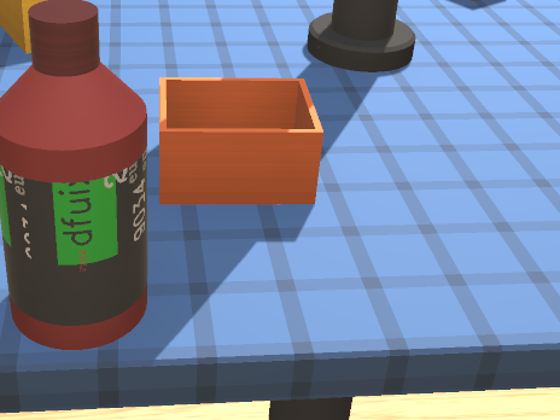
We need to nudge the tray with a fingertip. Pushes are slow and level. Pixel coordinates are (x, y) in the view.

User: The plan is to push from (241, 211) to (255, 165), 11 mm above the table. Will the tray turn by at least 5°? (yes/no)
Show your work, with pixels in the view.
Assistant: In the view, it goes mostly up.
The center of mass is at (234, 145). Projected to the push's height, it's at (233, 157).
The push's line passes right of the center of mass.
Pushing up, right of the center of mass, turns it counterclockwise.
Answer: yes
